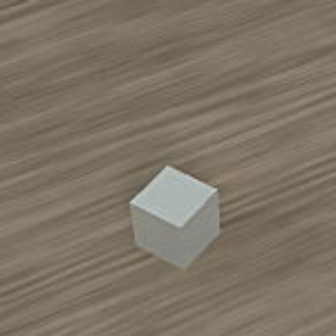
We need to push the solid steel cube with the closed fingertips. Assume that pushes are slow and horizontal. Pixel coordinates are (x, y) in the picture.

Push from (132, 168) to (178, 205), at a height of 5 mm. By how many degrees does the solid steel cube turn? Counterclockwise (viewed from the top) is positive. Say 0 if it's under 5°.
-34
